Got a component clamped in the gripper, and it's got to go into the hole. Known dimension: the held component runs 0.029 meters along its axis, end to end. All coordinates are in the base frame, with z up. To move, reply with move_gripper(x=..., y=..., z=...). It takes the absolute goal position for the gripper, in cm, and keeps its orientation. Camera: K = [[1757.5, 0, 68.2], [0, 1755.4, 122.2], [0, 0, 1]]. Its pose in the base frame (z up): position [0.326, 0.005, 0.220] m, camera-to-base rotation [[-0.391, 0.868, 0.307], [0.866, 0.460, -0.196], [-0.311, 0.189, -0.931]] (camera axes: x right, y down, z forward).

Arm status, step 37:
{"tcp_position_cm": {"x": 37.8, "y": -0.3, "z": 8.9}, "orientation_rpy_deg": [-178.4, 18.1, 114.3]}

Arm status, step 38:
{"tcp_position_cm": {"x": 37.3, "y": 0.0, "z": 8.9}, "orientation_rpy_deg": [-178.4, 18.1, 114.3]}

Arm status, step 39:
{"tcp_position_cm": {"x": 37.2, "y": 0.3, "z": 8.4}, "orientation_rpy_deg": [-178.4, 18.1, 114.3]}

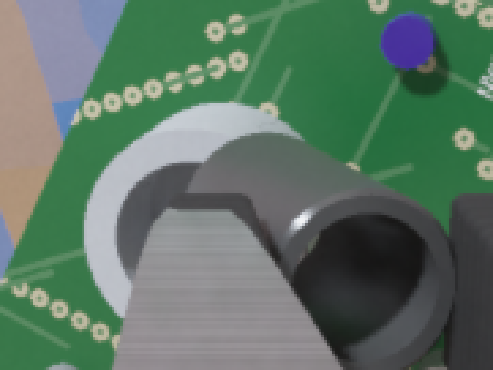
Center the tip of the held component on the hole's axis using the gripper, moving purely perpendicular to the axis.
move_gripper(x=37.9, y=-0.2, z=8.4)

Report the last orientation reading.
[-178.4, 18.1, 114.3]

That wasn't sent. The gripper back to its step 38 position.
move_gripper(x=37.3, y=0.0, z=8.9)

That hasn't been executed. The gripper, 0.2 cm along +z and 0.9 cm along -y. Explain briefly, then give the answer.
Now at {"x": 37.2, "y": 0.3, "z": 8.4}
Move by {"x": 0.0, "y": -0.9, "z": 0.2}
x: 37.2 + 0.0 = 37.2
y: 0.3 - 0.9 = -0.6
z: 8.4 + 0.2 = 8.6
So: move_gripper(x=37.2, y=-0.6, z=8.6)
